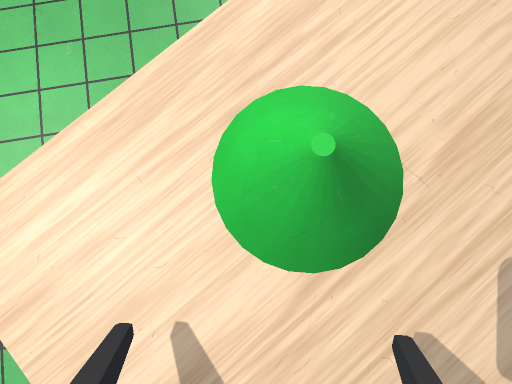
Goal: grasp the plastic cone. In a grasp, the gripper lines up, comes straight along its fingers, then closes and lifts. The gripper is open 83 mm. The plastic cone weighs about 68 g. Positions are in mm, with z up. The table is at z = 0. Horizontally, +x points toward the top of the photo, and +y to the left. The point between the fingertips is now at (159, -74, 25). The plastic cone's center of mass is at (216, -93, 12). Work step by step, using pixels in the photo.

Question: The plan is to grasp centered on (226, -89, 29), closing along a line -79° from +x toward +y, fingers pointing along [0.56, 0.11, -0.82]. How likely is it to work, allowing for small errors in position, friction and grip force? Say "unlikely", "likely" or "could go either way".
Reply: Open fingertips: (183, 151) and (425, 105)
Their height above the table: 29 mm
Way in: clear.
The fingers overlap it by 20 mm from their tips.
They meet a corner or a slope.
That's too steep for friction to hold.
Answer: unlikely
